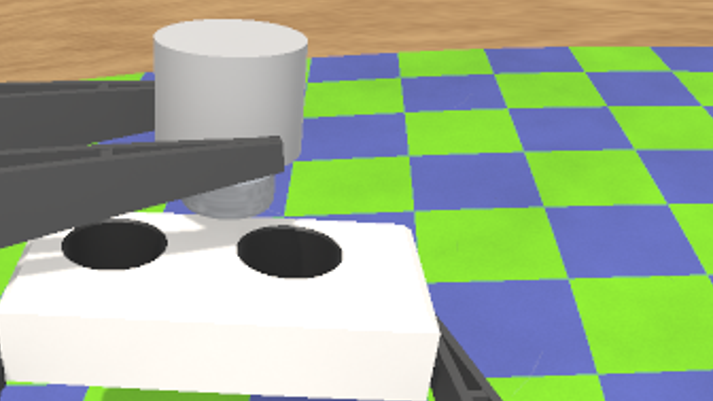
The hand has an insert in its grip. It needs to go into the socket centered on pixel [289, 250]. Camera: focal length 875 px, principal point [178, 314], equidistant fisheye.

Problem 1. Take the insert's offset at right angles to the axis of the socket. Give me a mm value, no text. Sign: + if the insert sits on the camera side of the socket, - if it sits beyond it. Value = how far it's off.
-13.1
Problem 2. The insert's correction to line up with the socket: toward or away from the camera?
Toward
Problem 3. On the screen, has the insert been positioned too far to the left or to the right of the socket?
It has been positioned too far to the left.
